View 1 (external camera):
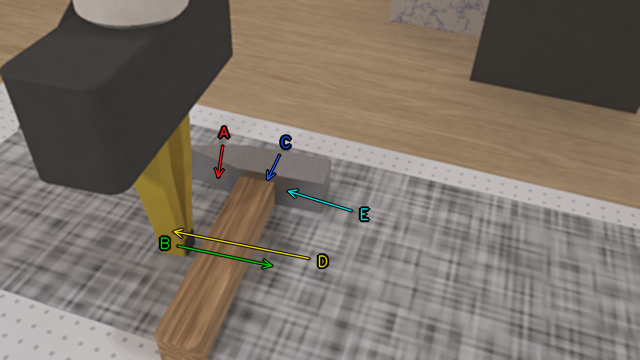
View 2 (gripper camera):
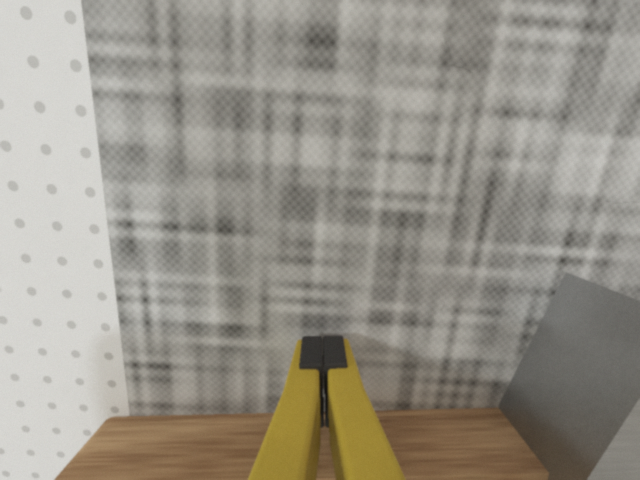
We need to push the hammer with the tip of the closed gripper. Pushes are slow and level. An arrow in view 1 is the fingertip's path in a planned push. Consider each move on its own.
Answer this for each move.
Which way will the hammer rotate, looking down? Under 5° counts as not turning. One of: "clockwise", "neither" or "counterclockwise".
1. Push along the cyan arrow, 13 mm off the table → neither
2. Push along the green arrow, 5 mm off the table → counterclockwise
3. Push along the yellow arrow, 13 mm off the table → clockwise
